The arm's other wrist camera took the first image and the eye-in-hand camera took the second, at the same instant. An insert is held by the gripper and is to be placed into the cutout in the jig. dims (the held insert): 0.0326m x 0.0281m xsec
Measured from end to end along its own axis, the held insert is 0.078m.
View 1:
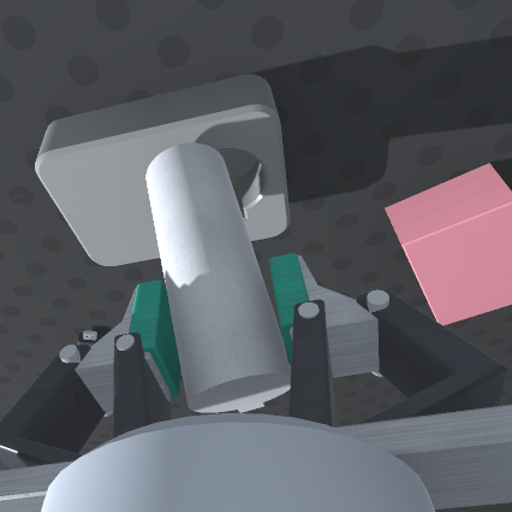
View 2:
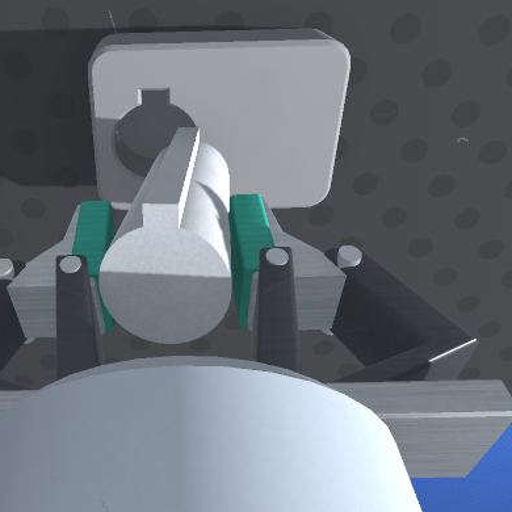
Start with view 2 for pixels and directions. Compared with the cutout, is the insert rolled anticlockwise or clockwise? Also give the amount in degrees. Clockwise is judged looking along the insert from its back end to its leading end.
1.9° anticlockwise
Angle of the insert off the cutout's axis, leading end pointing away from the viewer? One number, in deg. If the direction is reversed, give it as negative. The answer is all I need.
10.1
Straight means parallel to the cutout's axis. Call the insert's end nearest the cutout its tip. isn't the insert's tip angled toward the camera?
no
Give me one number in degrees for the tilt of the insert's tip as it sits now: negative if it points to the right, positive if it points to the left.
-6.9°
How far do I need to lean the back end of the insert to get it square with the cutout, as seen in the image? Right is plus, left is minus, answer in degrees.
6.9°
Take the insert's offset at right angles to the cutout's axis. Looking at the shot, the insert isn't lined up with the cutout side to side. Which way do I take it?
Left
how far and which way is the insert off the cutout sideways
11.7 mm right
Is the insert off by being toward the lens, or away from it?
Away from the lens, 12.4 mm.
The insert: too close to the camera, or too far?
Too far
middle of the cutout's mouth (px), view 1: (225, 184)
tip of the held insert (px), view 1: (186, 174)
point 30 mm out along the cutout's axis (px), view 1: (232, 243)
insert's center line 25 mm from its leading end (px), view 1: (200, 230)
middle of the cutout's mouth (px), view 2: (155, 143)
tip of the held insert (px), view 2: (189, 177)
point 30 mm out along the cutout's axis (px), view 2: (154, 181)
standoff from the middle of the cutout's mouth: 4.6 mm
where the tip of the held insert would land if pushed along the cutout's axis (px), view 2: (188, 172)
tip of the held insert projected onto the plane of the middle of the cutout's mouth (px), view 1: (185, 166)
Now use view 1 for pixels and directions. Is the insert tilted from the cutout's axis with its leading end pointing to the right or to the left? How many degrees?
8.8° left
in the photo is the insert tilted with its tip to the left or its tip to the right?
left
